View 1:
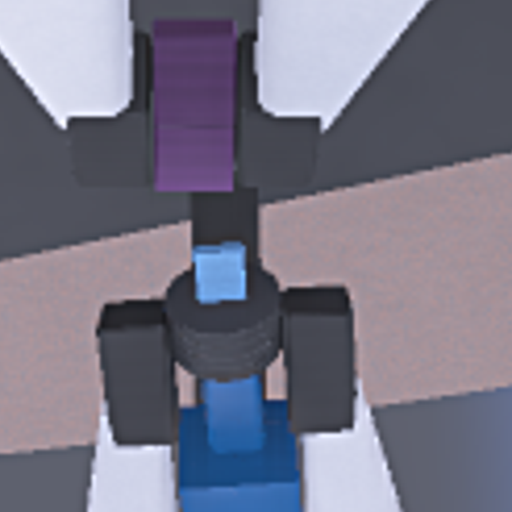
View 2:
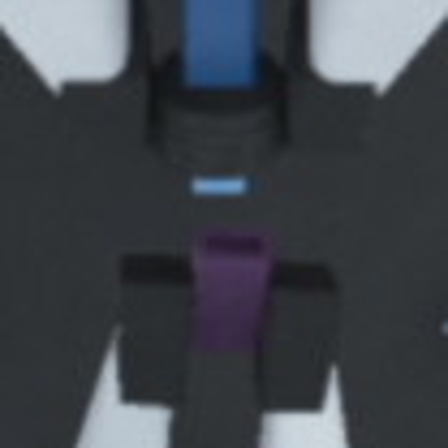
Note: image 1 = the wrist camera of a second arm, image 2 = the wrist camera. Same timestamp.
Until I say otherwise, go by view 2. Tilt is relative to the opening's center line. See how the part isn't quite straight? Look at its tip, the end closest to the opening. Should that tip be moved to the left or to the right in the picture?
Left

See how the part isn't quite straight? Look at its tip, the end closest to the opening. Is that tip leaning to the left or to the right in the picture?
Right

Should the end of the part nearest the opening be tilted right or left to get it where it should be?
left

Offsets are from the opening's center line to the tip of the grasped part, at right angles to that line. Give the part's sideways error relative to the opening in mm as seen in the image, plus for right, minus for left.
-3.4 mm

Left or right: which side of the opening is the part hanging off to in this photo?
left
